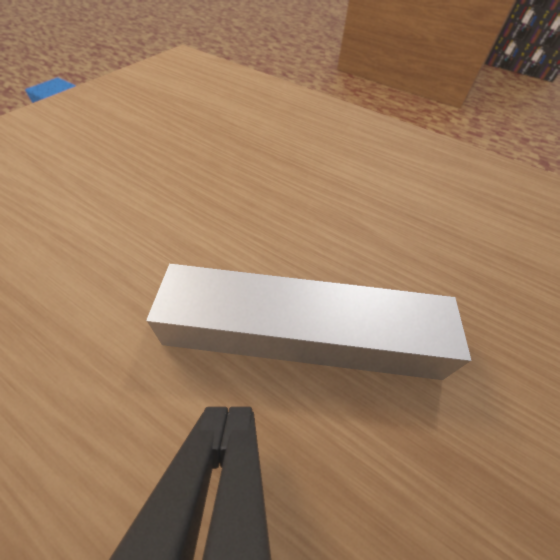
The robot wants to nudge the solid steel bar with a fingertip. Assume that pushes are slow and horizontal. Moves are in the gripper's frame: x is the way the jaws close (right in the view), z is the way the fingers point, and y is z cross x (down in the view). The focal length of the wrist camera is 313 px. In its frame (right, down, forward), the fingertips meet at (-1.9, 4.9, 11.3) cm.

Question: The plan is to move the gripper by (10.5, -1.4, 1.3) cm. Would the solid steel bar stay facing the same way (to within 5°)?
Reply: Yes.
